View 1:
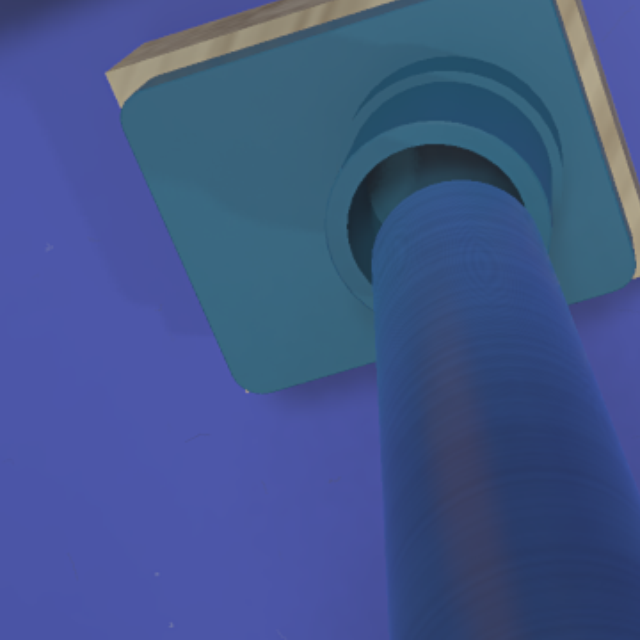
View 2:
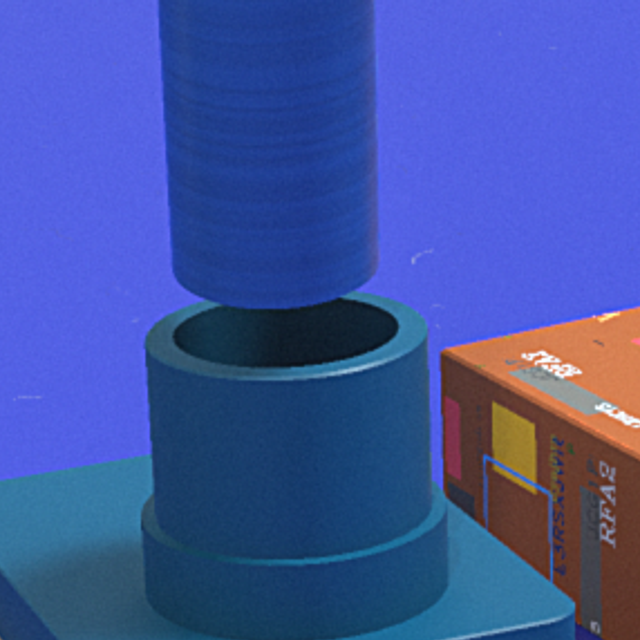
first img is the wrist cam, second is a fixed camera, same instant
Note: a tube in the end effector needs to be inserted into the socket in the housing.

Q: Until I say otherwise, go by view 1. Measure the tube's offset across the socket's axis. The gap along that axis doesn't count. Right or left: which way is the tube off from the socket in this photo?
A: It's off to the right.

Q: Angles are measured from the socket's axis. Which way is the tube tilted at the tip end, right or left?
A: Left

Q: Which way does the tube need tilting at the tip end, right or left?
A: Right

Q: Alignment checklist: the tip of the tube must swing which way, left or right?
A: right

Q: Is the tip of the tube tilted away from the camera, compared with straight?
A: Yes

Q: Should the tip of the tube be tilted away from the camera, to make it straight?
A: No

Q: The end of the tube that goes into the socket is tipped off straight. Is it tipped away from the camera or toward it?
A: away
